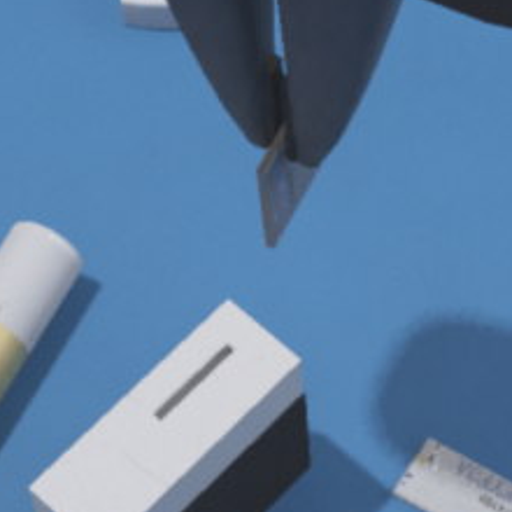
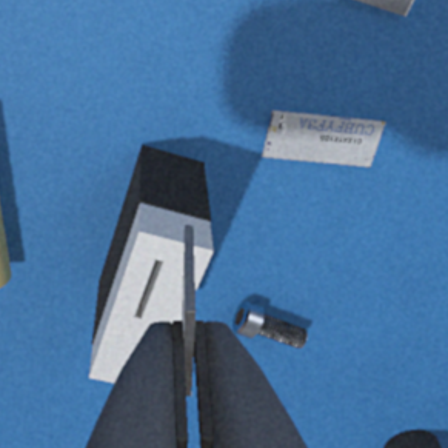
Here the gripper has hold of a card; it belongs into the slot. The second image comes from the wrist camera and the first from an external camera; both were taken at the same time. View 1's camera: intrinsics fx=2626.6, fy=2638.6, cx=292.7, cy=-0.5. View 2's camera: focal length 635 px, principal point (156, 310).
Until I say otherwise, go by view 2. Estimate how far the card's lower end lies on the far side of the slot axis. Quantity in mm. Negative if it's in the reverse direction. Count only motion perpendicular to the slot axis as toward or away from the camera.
-33.9
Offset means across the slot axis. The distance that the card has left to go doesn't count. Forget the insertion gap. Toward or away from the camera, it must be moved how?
Away from the camera
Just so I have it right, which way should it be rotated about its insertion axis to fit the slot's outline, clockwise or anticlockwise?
Clockwise
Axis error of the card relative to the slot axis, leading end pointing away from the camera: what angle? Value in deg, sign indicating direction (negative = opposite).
1
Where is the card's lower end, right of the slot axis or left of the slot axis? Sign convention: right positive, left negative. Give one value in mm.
11.0
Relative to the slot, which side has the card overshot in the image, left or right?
Right
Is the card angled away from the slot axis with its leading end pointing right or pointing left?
right
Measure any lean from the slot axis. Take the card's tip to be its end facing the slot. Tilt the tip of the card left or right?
Left
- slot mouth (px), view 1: (193, 381)
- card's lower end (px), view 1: (293, 206)
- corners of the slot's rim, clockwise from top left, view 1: (152, 413), (226, 343), (234, 349), (160, 420)
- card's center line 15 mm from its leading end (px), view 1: (289, 170)
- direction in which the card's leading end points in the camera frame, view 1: [0.06, 0.59, 0.80]
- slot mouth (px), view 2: (148, 291)
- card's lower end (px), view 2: (187, 266)
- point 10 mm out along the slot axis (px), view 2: (147, 311)
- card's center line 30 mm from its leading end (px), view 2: (188, 350)
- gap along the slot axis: 34.1 mm
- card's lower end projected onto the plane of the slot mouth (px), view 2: (182, 196)
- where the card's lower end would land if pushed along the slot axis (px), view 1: (298, 279)
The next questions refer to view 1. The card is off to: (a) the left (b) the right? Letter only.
b
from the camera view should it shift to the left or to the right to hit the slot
to the left
